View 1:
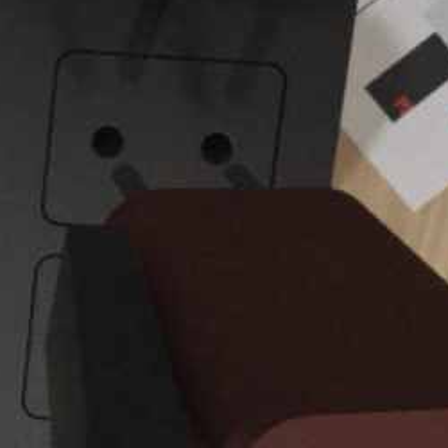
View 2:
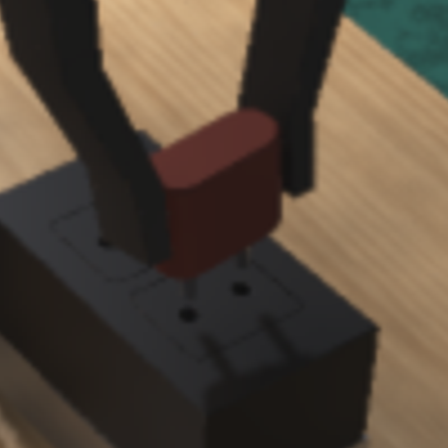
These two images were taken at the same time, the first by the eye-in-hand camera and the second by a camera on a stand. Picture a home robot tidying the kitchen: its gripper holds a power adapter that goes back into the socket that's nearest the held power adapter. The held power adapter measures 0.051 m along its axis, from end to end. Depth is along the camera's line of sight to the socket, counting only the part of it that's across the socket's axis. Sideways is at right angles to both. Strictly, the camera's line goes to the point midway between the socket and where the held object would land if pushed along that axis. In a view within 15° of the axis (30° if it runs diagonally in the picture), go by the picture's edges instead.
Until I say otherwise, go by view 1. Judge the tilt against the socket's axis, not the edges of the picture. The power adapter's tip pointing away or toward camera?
toward

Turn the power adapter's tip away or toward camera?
away

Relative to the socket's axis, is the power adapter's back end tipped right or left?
Right

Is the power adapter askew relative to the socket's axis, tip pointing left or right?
Left
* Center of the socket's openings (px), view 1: (163, 145)
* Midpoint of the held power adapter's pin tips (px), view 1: (178, 174)
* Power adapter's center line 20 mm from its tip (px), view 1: (245, 261)
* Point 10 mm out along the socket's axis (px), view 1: (183, 179)
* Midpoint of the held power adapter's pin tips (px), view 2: (216, 280)
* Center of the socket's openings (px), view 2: (215, 301)
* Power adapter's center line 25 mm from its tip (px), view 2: (214, 216)
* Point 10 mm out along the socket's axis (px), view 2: (217, 275)
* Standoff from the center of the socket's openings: 7.9 mm
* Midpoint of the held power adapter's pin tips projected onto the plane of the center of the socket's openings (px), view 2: (214, 301)
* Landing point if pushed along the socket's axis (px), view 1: (162, 146)

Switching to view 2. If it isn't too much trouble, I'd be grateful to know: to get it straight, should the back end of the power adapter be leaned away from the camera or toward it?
Away

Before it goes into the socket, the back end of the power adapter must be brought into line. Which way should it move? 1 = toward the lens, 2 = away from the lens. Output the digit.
2
